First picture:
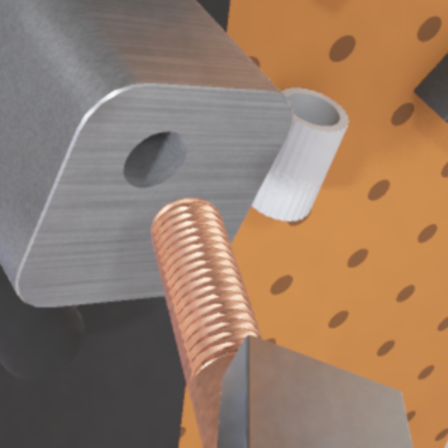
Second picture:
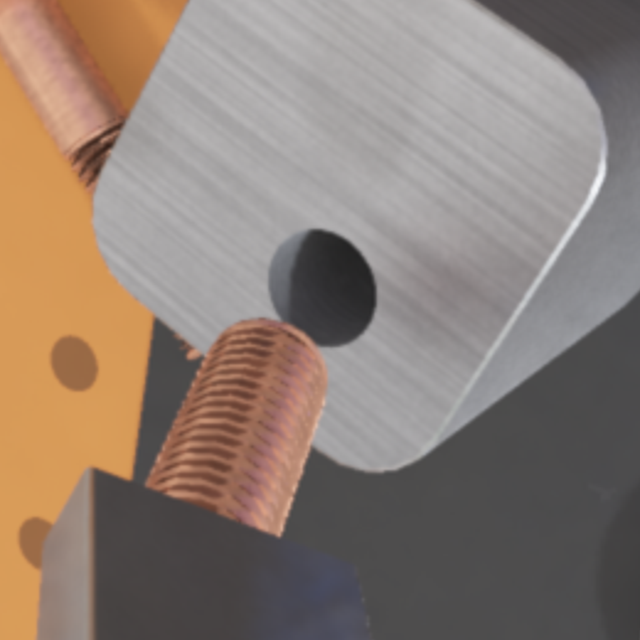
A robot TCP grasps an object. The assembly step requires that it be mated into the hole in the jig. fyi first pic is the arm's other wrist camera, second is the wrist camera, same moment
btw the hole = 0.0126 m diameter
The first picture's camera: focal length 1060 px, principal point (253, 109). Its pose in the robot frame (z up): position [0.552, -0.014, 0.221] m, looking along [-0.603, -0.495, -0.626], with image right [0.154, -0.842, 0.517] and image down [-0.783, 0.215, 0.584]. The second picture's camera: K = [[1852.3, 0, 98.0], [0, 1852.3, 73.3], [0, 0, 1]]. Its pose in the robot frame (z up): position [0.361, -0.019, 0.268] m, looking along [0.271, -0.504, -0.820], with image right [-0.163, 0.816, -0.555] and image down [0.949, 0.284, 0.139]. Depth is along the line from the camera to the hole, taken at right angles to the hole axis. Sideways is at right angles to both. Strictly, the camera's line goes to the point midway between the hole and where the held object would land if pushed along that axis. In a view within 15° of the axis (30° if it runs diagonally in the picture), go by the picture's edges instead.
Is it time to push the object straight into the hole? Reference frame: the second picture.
No. Tilt the object's back end 19 degrees toward the top of the picture and 9 degrees away from the viewer, pivoting on its tip. Move the object 4.7 mm toward the top of the picture and 1.4 mm away from the viewer. Then guide it straight in.
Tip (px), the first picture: (185, 225)
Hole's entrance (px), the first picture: (155, 160)
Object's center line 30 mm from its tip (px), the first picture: (224, 357)
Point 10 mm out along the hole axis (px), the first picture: (182, 196)
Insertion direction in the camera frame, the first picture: [-0.52, -0.58, 0.63]
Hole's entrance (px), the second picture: (321, 288)
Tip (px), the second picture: (267, 371)
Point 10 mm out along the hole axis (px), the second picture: (275, 311)
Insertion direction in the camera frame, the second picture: [0.56, -0.14, 0.82]
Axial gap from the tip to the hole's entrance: 18.4 mm
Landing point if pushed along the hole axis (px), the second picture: (353, 323)
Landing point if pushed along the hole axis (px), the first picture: (135, 156)
